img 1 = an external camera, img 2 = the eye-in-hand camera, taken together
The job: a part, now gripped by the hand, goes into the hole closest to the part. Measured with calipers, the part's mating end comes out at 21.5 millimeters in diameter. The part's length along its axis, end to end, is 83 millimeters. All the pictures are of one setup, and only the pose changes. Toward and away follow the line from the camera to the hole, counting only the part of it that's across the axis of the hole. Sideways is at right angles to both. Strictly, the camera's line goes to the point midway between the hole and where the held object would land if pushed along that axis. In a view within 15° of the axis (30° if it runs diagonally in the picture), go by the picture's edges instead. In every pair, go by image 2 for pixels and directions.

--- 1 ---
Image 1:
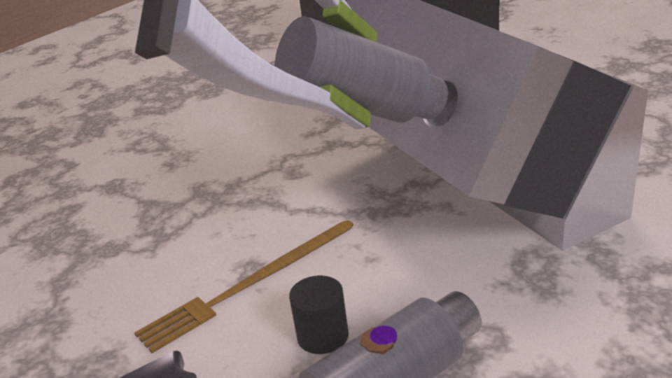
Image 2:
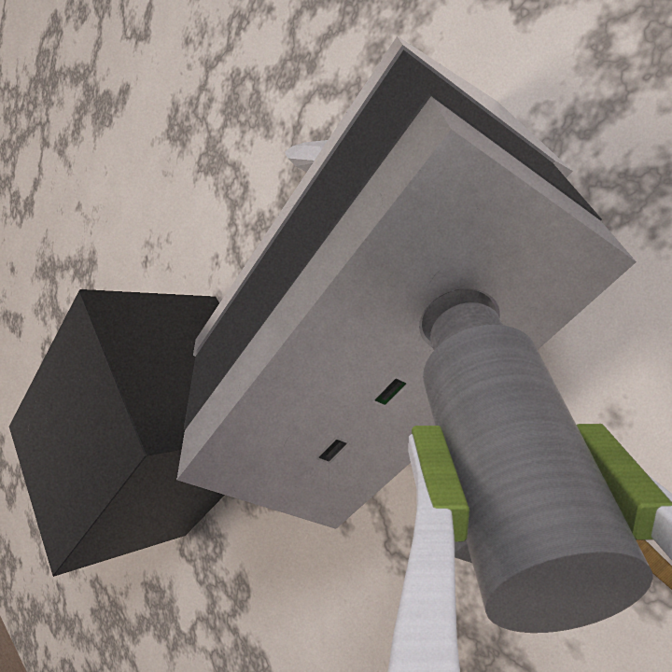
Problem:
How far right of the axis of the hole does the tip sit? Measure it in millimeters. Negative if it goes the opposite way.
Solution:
1
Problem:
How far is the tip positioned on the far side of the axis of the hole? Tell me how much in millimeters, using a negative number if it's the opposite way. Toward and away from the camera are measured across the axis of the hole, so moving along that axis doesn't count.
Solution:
-2

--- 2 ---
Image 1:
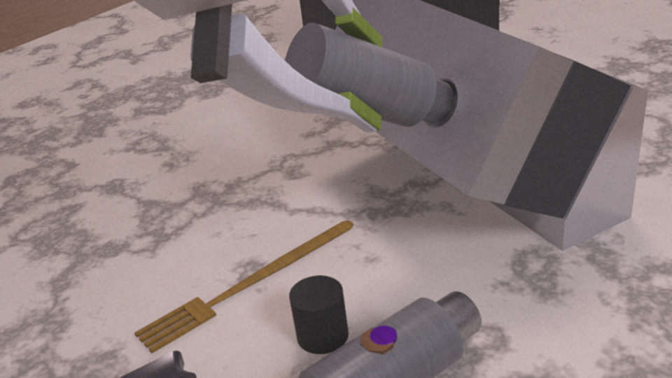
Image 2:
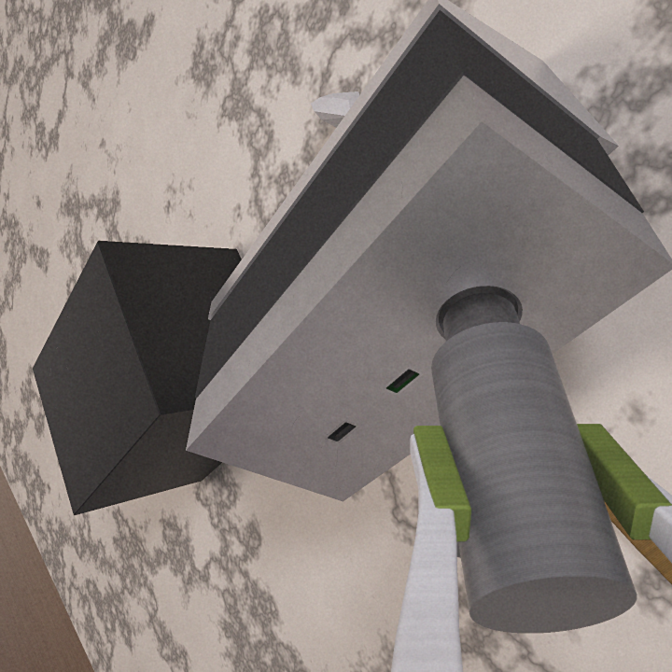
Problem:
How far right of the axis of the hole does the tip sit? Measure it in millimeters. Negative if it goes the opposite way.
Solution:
0
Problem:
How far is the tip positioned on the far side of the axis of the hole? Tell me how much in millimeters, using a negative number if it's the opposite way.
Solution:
0

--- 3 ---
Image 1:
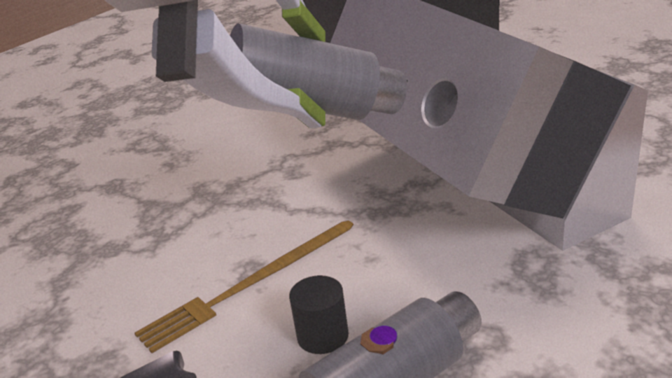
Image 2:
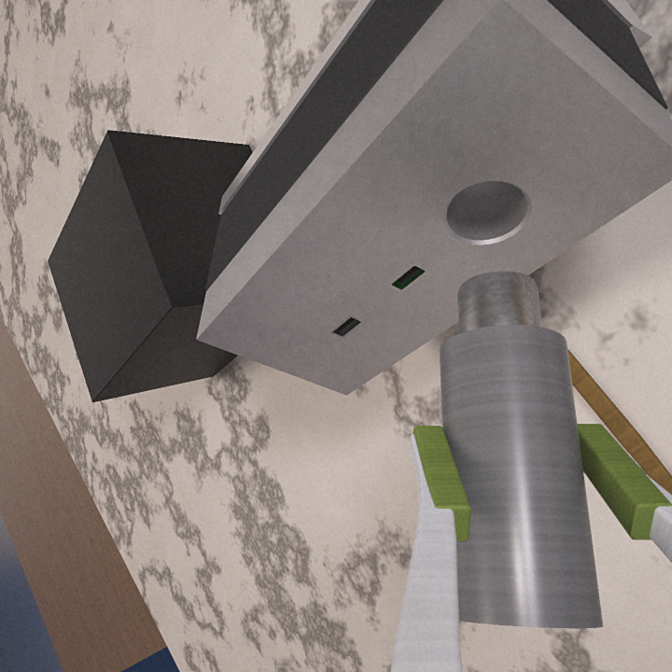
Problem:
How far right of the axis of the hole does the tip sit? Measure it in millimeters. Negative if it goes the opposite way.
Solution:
-1
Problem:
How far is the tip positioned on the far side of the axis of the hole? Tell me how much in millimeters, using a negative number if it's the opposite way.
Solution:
3

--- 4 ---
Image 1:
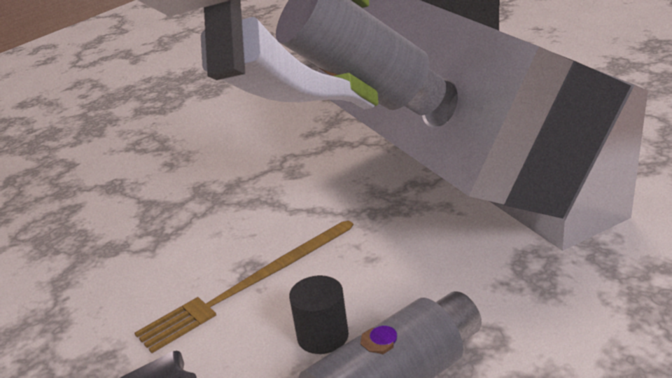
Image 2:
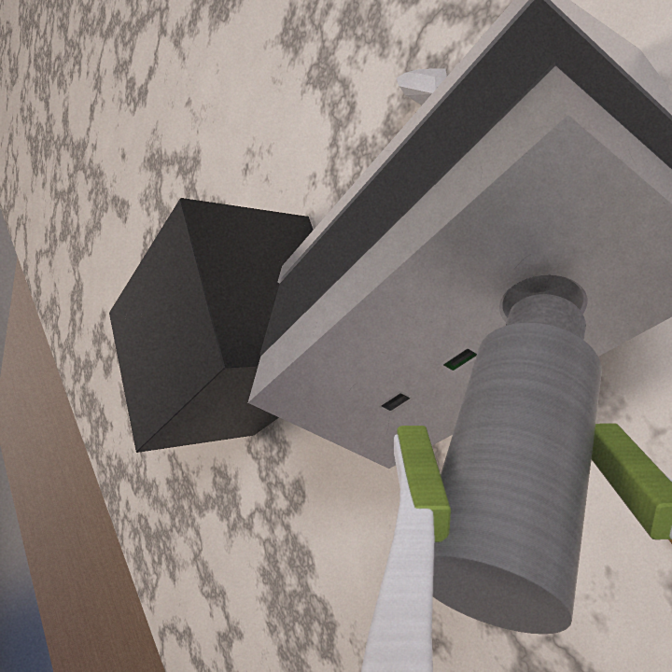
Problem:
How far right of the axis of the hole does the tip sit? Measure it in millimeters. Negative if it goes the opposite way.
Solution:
1
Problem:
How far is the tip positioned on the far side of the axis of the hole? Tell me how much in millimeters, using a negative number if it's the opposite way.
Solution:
-3
